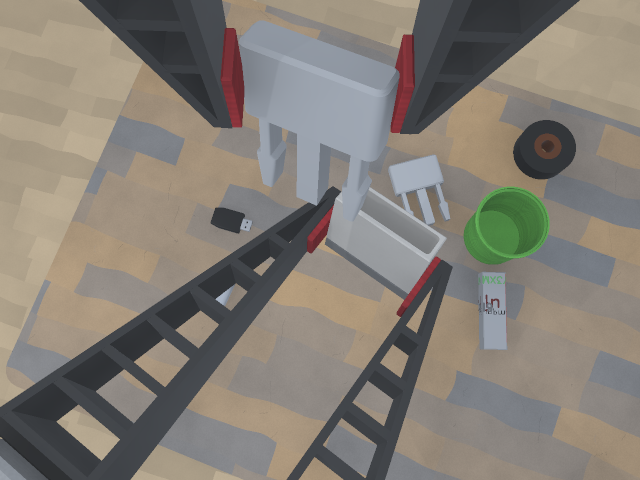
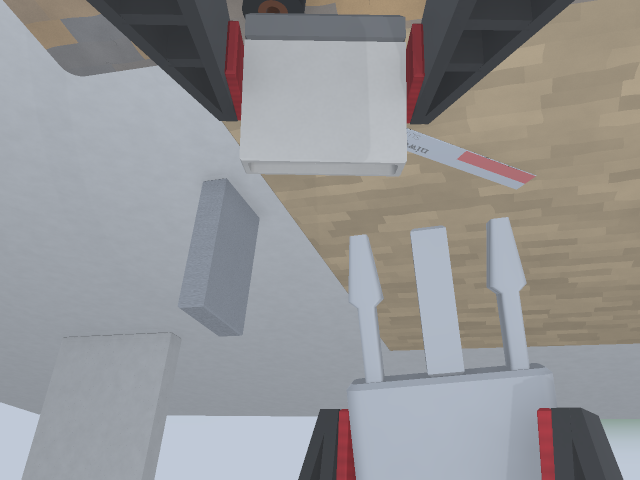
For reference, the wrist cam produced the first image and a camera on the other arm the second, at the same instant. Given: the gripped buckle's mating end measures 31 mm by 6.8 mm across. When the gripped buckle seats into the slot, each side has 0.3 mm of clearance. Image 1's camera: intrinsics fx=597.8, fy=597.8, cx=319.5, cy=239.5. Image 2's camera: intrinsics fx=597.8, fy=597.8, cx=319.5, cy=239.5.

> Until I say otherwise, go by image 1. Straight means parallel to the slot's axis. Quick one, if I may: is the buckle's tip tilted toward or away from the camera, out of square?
Toward

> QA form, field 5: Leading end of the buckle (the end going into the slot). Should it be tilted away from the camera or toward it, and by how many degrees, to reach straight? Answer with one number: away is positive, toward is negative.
6°

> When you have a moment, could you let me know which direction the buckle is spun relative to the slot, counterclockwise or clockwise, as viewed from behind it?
Counterclockwise

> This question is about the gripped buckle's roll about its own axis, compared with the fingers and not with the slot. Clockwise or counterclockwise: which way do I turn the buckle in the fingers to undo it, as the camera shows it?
counterclockwise

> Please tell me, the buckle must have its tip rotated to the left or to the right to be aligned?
To the left.

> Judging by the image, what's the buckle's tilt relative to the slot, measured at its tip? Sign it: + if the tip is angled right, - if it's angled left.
5°

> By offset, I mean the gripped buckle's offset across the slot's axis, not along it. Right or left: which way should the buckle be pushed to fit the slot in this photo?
It should be pushed to the right.

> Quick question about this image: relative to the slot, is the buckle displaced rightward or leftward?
It's displaced leftward.

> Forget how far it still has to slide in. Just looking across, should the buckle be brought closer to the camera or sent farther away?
farther away
